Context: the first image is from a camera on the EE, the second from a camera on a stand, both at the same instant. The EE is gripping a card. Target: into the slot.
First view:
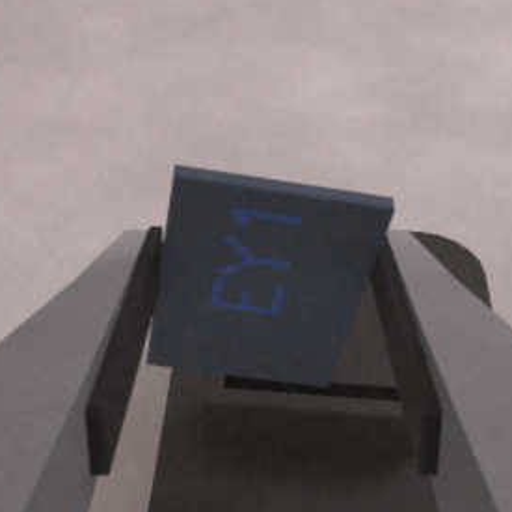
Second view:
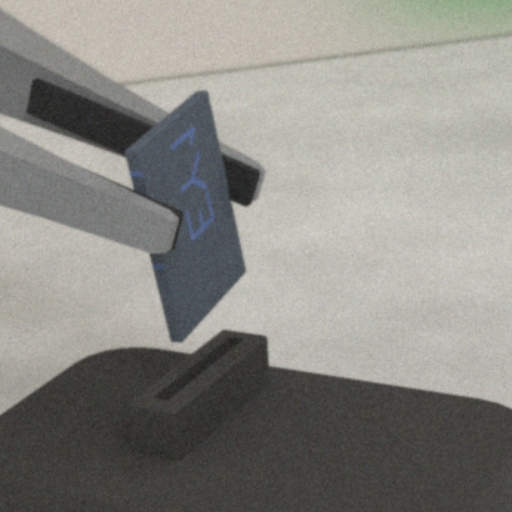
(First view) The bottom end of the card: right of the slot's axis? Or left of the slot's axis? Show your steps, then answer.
Lower end at [238, 370], slot at [313, 387]
Gap along the axis ≈ 5.8 mm
Pushed straight in, it lands at [236, 400]
Its miss has a component of 75.0 px left
Scale that way ≈ 7.36 px/mm
Offset = 75.0 / 7.36 = 10.2 mm
Final answer: left

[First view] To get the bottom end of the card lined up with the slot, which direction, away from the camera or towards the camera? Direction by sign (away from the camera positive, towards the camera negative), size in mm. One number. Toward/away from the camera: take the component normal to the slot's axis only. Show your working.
The first view: lower end at [238, 370], slot at [313, 387]
The second view: lower end at [210, 306], slot at [199, 367]
Let g be the gap along the axis, d the offset away from the first view's camera, and s the offset to the right in the first view
s ≈ -10.2 mm
In the first view it looks 0.8 mm out along the axis: 0.68 g + 0.73 d + 0.04 s = 0.8
In the second view it looks 9.6 mm out along the axis: 0.91 g - 0.22 d - 0.34 s = 9.6
Solving: g = 5.8 mm, d = -3.8 mm
Final answer: 3.8

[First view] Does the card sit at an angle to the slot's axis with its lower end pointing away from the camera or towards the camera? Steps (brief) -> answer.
Lower end at [238, 370]
30 mm back along its center line: [282, 200]
If it were straight, that would be at [249, 181]
The difference has a component of 12.8 px towards the camera
At about 5.39 px/mm, that's 12.8 / 5.39 = 2.4 mm
Its back end leans asin(2.4 / 30) = 5° that way, so its lower end points away from the camera
Final answer: away

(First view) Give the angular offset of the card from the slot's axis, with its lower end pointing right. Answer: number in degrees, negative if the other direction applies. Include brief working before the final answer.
Lower end at [238, 370]
30 mm back along its center line: [282, 200]
If it were straight, that would be at [249, 181]
The difference has a component of 35.0 px right
At about 9.16 px/mm, that's 35.0 / 9.16 = 3.8 mm
Its back end leans asin(3.8 / 30) = 7° that way, so its lower end points left
Final answer: -7

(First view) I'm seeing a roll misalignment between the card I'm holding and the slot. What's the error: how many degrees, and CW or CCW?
2° CCW

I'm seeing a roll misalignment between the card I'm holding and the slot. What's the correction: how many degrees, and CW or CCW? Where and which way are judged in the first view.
2° CW
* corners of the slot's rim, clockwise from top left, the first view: [225, 374], [401, 387], [402, 401], [223, 388]
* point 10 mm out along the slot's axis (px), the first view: [320, 335]
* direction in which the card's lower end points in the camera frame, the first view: [-0.18, 0.68, 0.71]
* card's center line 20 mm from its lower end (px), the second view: [184, 192]
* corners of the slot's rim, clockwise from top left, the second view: [152, 397], [229, 337], [243, 339], [167, 400]
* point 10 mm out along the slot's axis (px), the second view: [195, 307]
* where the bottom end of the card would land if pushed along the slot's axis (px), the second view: [212, 339]
